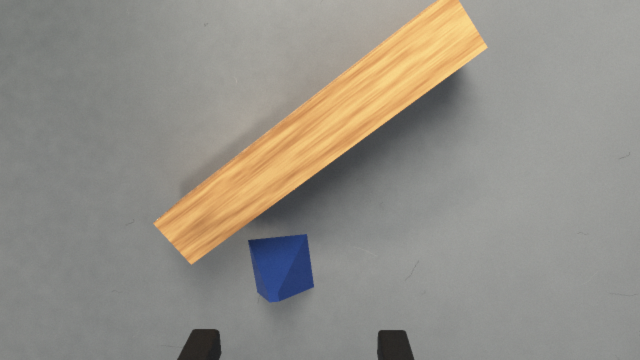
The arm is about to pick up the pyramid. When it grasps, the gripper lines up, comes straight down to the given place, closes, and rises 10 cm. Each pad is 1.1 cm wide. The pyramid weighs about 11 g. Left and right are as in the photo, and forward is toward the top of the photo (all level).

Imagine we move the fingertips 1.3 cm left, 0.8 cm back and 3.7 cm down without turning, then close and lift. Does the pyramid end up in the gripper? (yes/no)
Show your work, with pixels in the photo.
Open fingertips: [216, 300] and [337, 301]
Their height above the table: 3.5 cm
Way in: clear.
Between the pads: nothing. They close 0.3 cm short of it.
Answer: no

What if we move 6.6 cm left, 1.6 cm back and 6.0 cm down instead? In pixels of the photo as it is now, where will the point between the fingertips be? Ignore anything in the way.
[178, 286]

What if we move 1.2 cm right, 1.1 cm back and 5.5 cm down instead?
[331, 286]

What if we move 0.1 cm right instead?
[302, 341]

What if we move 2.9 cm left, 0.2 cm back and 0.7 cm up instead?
[208, 359]
